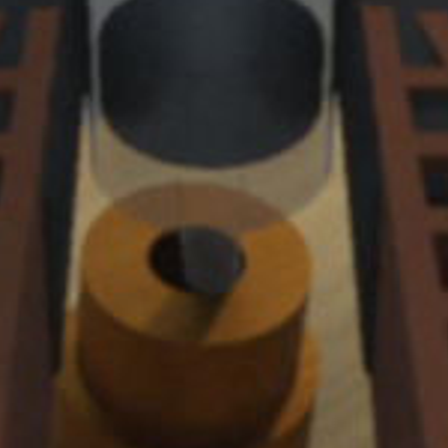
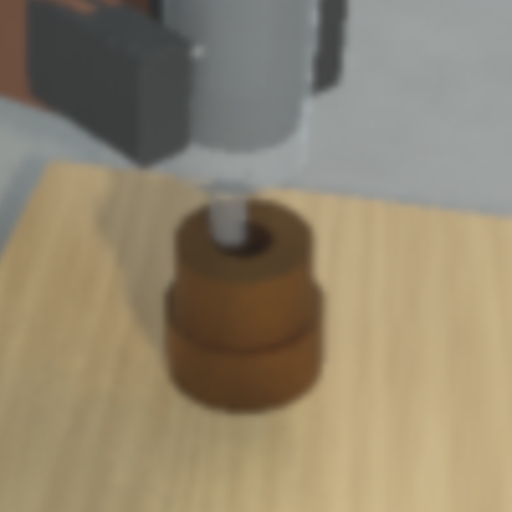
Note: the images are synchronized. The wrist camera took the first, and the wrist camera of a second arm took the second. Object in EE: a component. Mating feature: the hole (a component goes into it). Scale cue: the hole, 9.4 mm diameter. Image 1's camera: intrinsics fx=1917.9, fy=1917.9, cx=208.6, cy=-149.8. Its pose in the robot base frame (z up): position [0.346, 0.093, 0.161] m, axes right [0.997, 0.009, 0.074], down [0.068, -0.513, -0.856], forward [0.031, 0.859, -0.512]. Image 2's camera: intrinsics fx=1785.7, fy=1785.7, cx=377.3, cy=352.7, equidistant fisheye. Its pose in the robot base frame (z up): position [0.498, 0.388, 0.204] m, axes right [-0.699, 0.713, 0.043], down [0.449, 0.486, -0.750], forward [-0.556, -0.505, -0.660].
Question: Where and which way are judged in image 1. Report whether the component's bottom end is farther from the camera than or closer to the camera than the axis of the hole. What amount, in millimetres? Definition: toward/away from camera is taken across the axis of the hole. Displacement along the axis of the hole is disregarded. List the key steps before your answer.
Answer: Image 1: tip at (211, 275), hole at (196, 258)
Image 2: tip at (226, 234), hole at (243, 239)
Let g be the gap along the axis, d the offset away from image 1's camera, and s the offset to the right in image 1
s ≈ 1.5 mm
In image 1 it looks -1.3 mm out along the axis: 0.73 g + 0.68 d = -1.3
In image 2 it looks 0.7 mm out along the axis: 0.79 g - 0.48 d - 0.38 s = 0.7
Solving: g = 0.3 mm, d = -2.2 mm
So: Closer, 2.2 mm

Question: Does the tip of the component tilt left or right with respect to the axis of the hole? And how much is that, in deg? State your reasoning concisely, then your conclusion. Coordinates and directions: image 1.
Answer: Tip at (211, 275)
30 mm back along its center line: (210, 10)
If it were straight, that would be at (238, 11)
The difference has a component of 27.3 px left
At about 11.83 px/mm, that's 27.3 / 11.83 = 2.3 mm
Its back end leans asin(2.3 / 30) = 4° that way, so its tip points right
So: Right, 4°
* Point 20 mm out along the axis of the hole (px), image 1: (212, 89)
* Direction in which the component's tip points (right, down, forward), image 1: [0.00, 0.86, 0.51]
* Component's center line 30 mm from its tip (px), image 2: (237, 64)
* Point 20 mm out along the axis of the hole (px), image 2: (243, 131)
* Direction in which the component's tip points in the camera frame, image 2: [-0.10, 0.78, 0.61]
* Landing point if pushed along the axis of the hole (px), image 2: (226, 236)
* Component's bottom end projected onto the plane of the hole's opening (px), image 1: (211, 277)

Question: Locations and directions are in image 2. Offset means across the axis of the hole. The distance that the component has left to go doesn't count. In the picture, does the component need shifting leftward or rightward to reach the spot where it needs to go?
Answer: It needs shifting rightward.
